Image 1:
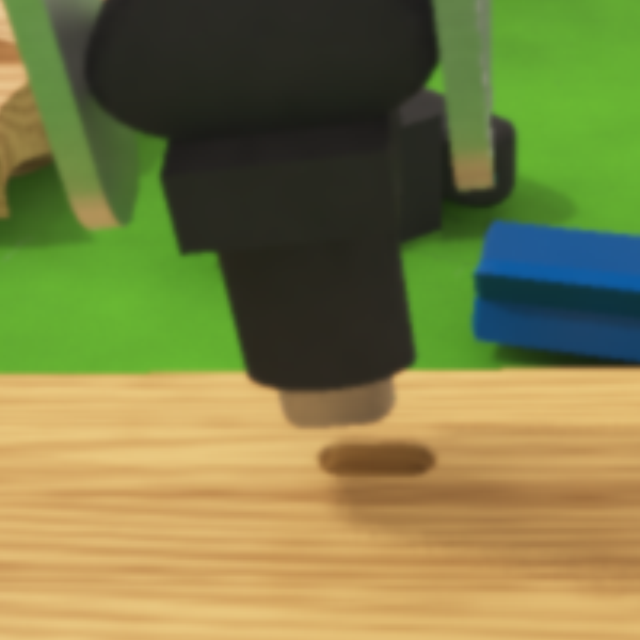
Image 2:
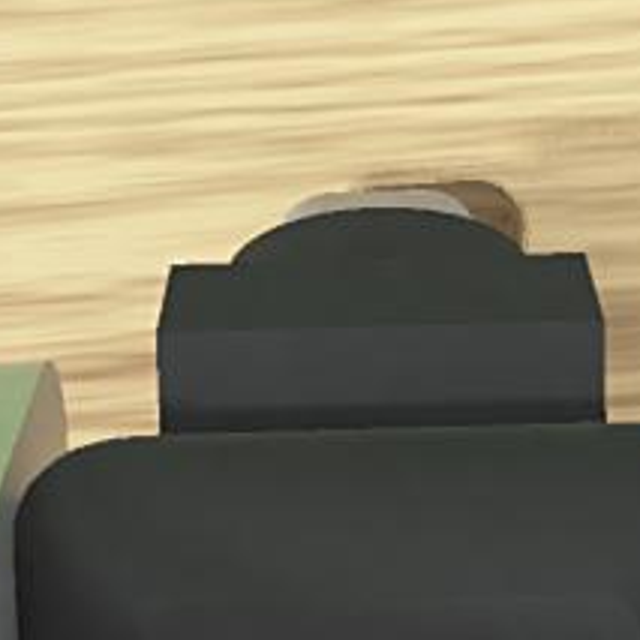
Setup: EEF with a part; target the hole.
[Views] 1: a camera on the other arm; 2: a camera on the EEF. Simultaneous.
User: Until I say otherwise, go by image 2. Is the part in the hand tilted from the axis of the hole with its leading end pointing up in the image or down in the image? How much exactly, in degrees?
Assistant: 10 degrees up
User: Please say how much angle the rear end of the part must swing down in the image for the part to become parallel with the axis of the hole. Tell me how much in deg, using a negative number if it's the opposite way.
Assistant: -10
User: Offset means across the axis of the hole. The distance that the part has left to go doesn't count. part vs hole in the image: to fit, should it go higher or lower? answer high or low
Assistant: low
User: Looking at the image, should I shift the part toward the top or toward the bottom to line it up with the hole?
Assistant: Shift it toward the bottom of the image.
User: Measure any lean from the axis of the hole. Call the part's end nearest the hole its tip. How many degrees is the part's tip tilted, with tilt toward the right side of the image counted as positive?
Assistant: 6°
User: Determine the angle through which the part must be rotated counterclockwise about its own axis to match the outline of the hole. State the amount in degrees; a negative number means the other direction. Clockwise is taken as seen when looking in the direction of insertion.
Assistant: 1
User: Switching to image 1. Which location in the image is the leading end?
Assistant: (339, 407)
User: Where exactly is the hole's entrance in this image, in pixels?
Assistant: (377, 458)
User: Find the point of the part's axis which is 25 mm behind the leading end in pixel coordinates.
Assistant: (306, 244)
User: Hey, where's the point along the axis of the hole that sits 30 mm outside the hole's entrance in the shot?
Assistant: (372, 240)
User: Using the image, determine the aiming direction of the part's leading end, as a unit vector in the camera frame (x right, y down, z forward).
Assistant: [0.16, 0.74, 0.66]
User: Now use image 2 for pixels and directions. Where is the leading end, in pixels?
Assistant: (377, 238)
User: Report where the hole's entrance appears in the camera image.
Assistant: (428, 236)
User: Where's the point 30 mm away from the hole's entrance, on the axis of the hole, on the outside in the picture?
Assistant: (495, 317)
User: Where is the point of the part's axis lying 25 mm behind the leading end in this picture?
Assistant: (381, 383)
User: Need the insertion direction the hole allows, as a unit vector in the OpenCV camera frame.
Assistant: [-0.10, 0.05, 0.99]
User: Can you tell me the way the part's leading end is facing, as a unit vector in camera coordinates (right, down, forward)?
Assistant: [0.00, -0.13, 0.99]
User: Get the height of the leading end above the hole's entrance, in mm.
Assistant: 7
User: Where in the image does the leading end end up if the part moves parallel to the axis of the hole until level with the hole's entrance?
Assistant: (367, 224)
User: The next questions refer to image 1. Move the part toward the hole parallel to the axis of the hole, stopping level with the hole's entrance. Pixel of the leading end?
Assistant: (341, 452)
